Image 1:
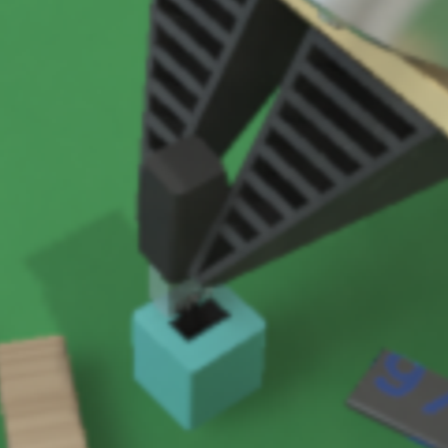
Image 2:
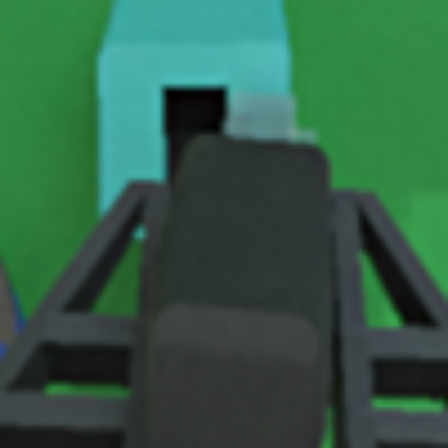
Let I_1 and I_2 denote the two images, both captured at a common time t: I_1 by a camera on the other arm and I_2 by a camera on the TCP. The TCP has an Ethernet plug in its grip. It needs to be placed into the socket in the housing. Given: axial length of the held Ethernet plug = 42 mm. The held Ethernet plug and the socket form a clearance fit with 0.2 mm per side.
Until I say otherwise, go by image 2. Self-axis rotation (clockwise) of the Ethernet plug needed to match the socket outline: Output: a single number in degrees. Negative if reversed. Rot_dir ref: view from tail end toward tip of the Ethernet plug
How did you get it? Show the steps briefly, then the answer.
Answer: Across its tip, its midline runs from [220, 145] to [304, 152]
Matched to the socket, that would run from [220, 147] to [304, 149]
So it's rolled about 3° clockwise
Answer: -3

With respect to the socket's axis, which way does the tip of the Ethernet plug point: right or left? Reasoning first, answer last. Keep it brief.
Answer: Tip at [262, 148]
30 mm back along its center line: [244, 304]
If it were straight, that would be at [275, 327]
The difference has a component of 30.8 px left
At about 12.62 px/mm, that's 30.8 / 12.62 = 2.4 mm
Its tail end leans asin(2.4 / 30) = 5° that way, so its tip points right
Answer: Right

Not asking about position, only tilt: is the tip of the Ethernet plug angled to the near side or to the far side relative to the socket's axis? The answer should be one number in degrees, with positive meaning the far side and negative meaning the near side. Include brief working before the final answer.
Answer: Tip at [262, 148]
30 mm back along its center line: [244, 304]
If it were straight, that would be at [275, 327]
The difference has a component of 22.3 px to the near side
At about 12.32 px/mm, that's 22.3 / 12.32 = 1.8 mm
Its tail end leans asin(1.8 / 30) = 3° that way, so its tip points to the far side
Answer: 3
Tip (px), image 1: [180, 295]
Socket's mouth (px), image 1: [199, 319]
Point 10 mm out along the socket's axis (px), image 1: [200, 286]
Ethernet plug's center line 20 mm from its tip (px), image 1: [182, 236]
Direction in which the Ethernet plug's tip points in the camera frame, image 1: [-0.05, 0.69, 0.72]
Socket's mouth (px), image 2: [195, 140]
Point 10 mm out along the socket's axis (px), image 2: [192, 188]
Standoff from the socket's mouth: 0.7 mm
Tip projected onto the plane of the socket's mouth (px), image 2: [262, 145]
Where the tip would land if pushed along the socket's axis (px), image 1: [180, 298]

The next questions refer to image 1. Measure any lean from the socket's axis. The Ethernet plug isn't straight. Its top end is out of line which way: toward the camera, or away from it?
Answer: toward

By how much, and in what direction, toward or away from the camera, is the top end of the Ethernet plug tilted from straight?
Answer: 6° toward the camera

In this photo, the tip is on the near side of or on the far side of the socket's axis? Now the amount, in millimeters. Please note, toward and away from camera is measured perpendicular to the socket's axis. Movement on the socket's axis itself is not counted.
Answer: 5.8 mm to the far side

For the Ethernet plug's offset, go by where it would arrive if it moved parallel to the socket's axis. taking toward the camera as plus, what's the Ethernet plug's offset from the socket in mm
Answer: -5.8 mm
